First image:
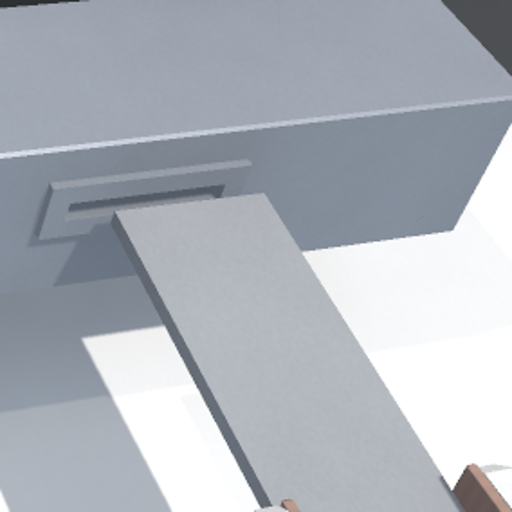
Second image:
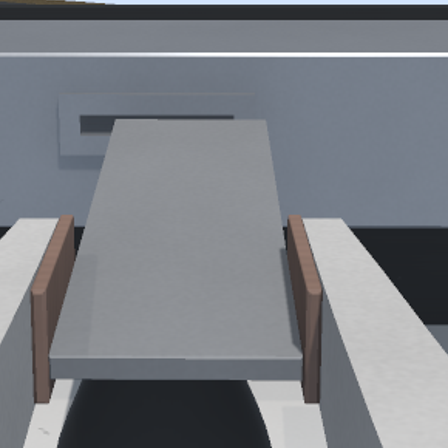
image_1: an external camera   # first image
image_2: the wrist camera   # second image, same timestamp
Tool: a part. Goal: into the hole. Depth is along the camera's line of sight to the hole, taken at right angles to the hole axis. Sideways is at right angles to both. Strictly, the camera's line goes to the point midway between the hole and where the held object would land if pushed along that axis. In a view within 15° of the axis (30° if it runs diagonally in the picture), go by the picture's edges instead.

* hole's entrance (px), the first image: x=145, y=202
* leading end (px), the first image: x=187, y=206
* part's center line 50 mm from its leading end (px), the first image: x=351, y=490
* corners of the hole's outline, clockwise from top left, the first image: x=70, y=203, x=225, y=184, x=218, y=201, x=64, y=221
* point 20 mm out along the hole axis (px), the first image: x=205, y=300
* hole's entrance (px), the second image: x=156, y=125
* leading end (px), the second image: x=190, y=126
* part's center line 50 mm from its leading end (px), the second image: x=182, y=254
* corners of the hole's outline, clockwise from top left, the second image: x=79, y=114, x=233, y=114, x=233, y=135, x=80, y=135
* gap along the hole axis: 2 mm
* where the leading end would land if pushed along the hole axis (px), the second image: x=190, y=123
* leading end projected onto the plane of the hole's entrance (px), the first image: x=180, y=196
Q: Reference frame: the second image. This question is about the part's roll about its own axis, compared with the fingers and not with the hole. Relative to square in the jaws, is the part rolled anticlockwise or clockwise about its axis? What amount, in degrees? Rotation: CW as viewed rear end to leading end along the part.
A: 0°
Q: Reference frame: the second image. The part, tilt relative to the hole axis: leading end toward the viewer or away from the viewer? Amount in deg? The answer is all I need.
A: toward, 3°
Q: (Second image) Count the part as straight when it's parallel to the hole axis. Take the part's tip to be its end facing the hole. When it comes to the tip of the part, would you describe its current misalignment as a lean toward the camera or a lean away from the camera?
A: Toward
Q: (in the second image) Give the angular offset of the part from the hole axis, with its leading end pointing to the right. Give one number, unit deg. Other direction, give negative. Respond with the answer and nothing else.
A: 0
